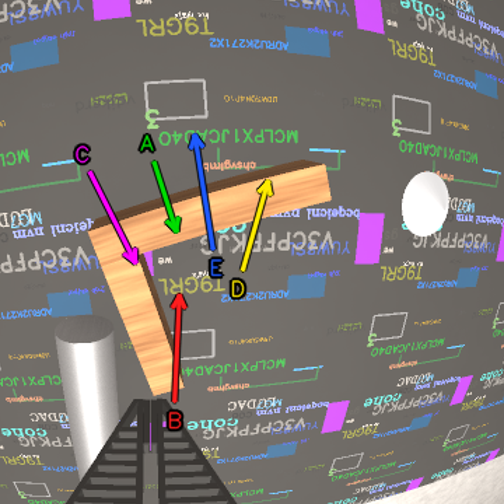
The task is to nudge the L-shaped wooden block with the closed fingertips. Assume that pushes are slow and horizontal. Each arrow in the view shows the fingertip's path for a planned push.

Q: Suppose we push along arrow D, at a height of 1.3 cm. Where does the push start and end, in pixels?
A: From (242, 269) to (267, 182)

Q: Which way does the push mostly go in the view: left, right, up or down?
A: up

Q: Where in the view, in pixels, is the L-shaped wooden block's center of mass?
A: (182, 255)

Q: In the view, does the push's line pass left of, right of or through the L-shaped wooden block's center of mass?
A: Right of it

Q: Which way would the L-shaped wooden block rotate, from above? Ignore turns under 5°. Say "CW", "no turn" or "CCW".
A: CCW
